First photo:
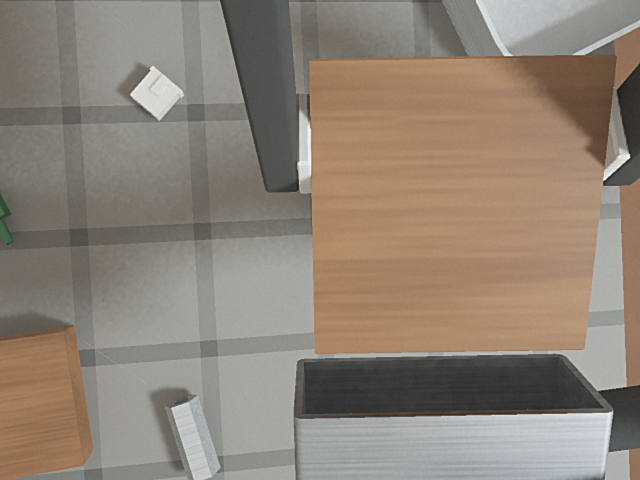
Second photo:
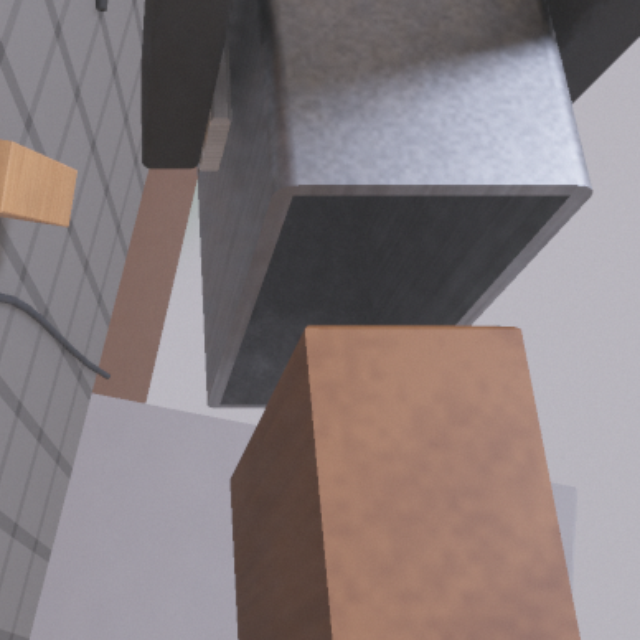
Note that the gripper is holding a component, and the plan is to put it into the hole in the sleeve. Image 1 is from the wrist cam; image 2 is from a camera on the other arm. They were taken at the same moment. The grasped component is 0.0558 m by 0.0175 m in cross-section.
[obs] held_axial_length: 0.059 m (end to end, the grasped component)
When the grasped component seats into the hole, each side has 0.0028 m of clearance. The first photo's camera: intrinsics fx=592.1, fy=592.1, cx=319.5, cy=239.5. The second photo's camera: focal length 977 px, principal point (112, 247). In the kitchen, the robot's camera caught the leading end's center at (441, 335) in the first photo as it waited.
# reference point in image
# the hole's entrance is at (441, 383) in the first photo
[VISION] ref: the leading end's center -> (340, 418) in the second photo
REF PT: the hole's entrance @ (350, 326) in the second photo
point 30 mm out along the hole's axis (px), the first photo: (446, 253)
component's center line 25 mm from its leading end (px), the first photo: (445, 225)
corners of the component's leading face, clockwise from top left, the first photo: (314, 321), (552, 318), (584, 350), (314, 354)
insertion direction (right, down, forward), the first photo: [0.02, 0.97, 0.26]
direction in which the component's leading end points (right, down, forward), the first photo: [0.01, 0.97, 0.26]
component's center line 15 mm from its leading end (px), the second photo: (354, 565)
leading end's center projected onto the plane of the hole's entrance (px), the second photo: (330, 326)
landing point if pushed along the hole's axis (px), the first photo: (439, 378)
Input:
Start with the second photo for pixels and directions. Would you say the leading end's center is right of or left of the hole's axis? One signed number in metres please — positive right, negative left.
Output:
-0.002
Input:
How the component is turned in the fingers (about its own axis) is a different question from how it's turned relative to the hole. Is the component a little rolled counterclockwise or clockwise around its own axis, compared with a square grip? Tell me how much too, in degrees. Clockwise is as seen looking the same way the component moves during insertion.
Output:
0 degrees
